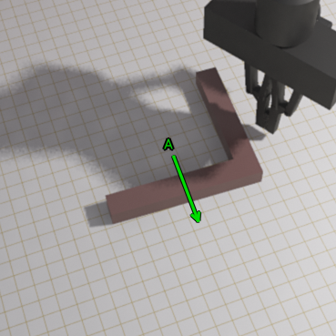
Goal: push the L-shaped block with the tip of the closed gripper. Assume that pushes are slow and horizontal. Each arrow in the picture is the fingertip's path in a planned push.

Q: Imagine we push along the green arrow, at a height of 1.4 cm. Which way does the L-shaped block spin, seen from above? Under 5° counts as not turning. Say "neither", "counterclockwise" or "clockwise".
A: counterclockwise
